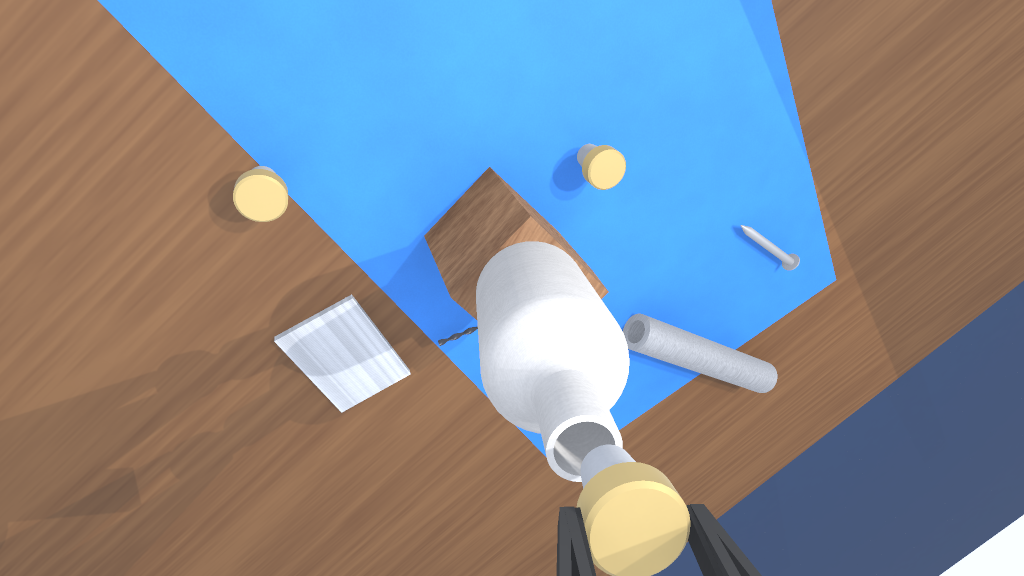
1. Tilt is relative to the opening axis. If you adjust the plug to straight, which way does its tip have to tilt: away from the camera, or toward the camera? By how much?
Toward the camera, 6 degrees

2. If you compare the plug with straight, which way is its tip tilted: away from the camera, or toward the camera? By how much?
Away from the camera, 6 degrees

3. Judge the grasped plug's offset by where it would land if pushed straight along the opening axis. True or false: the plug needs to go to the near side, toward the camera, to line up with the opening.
True

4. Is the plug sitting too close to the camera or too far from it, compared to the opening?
Too far

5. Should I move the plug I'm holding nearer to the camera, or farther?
I should move it nearer.

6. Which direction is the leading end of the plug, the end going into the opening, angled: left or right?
left

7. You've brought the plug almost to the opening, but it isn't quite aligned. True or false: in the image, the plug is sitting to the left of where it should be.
False
